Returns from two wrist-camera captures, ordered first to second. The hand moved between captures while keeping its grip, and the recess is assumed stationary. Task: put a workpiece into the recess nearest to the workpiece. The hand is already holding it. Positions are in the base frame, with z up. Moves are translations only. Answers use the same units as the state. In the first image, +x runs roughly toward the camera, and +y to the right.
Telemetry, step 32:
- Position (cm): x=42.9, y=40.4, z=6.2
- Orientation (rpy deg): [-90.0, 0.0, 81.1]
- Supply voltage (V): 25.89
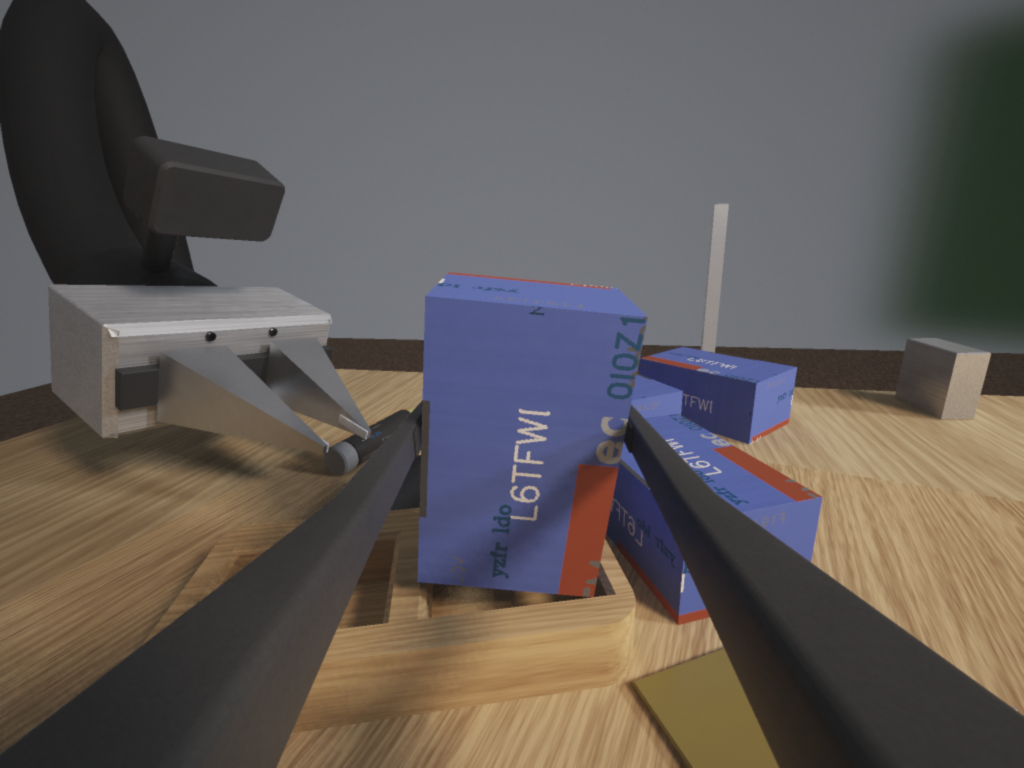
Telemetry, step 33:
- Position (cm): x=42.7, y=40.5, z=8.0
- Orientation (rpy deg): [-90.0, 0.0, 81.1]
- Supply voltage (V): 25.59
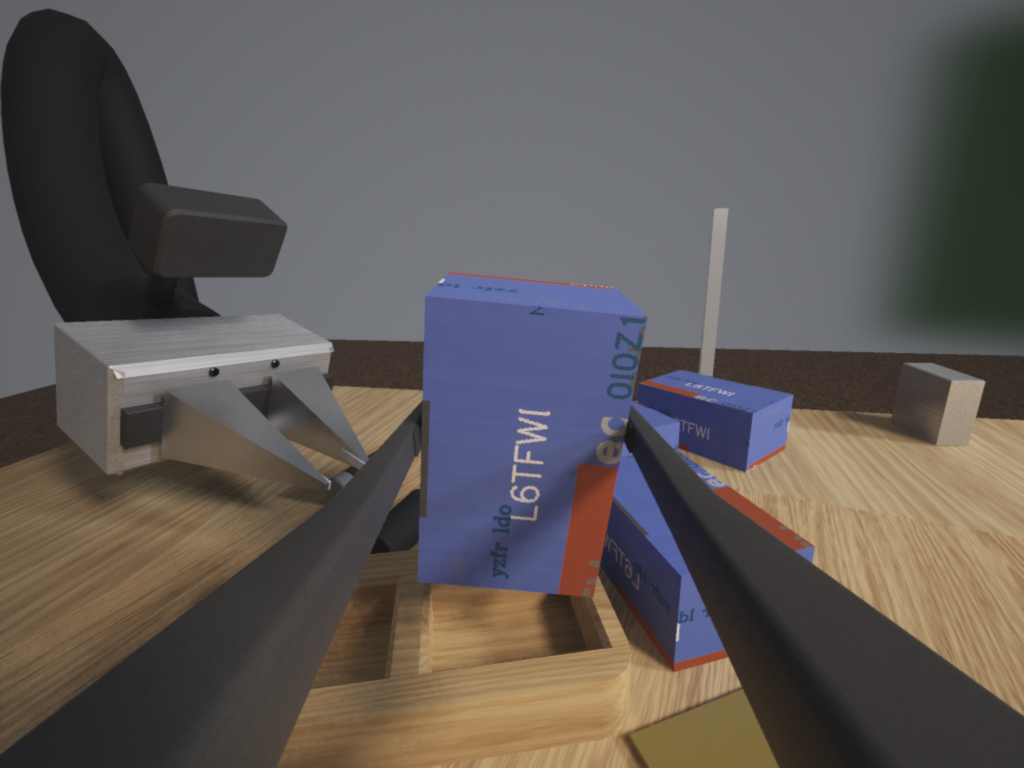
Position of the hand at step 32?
x=42.9, y=40.4, z=6.2

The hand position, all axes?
x=42.7, y=40.5, z=8.0
